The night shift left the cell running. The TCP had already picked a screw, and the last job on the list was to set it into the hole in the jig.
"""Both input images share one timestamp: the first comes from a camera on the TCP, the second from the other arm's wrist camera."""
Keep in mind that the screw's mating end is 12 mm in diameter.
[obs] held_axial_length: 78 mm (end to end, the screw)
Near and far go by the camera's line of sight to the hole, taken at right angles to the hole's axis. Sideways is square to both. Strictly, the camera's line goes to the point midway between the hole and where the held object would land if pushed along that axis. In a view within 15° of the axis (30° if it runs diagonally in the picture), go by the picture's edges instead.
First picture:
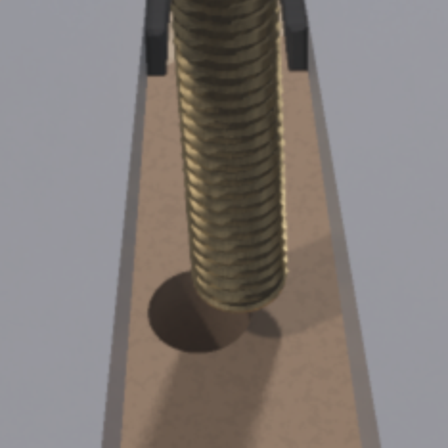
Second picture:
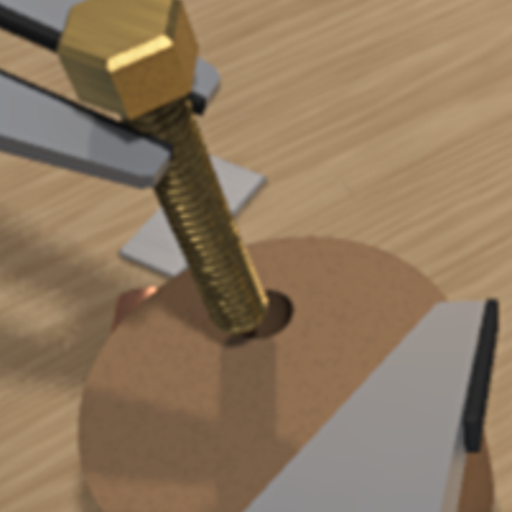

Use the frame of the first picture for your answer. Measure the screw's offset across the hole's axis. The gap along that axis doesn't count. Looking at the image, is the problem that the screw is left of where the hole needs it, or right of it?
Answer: It's right of it.
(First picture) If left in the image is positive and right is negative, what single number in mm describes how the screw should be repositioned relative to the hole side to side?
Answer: +5.2 mm
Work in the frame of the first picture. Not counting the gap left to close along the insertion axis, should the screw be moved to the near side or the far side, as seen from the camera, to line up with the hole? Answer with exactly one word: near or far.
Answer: far
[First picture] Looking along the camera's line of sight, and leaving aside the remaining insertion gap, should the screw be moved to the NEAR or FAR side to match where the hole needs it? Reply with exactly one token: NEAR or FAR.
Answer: FAR
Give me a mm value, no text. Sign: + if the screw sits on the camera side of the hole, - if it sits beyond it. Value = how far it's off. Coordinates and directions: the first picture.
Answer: 1.2
